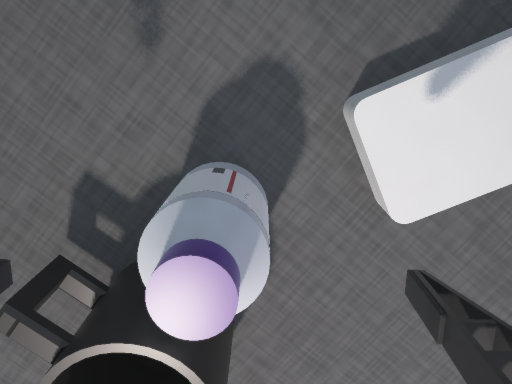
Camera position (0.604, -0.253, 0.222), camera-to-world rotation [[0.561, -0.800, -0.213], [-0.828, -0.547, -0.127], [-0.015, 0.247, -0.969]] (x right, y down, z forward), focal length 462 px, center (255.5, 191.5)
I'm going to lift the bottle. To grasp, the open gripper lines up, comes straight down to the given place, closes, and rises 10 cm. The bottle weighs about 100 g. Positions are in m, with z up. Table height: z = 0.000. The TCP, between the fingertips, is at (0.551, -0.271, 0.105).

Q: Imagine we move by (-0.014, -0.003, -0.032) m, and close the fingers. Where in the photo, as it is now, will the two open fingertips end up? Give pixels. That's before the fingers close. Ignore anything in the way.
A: (50, 269) and (360, 276)

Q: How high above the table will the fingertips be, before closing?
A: 0.073 m

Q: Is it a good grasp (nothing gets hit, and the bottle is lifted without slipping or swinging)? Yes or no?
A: Yes

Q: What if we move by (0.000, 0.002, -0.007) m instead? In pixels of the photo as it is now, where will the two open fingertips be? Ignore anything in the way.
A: (18, 256) and (391, 266)
